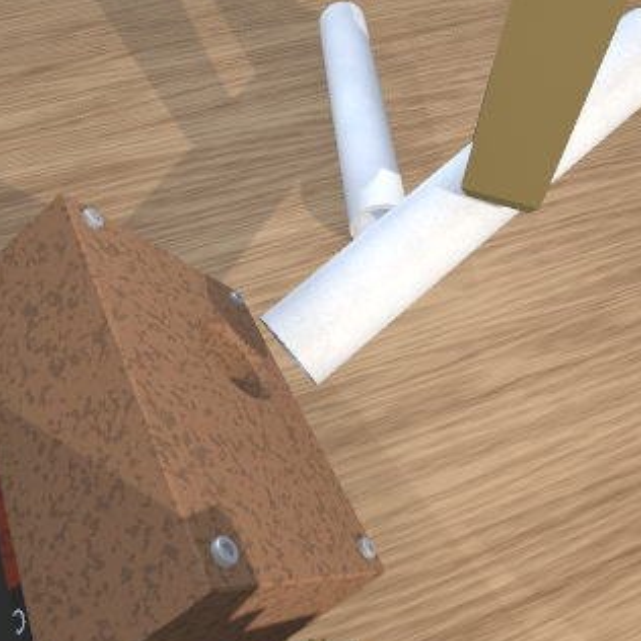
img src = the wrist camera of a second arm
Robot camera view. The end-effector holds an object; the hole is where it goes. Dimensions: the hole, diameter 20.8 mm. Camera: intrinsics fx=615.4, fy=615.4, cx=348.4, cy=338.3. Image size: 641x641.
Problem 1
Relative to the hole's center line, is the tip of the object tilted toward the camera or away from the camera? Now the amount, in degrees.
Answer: 19° toward
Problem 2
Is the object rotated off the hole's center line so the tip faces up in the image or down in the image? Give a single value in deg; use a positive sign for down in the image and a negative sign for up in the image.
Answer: +1
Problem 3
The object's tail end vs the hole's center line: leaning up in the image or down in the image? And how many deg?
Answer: 1° up
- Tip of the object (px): (288, 351)
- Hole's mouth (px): (237, 357)
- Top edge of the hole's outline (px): (208, 323)
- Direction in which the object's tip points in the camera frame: [-0.75, 0.64, -0.13]
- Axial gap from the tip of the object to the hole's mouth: 10.9 mm
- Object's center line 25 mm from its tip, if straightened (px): (373, 283)
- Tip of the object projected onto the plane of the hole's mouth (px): (253, 380)
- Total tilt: 19°
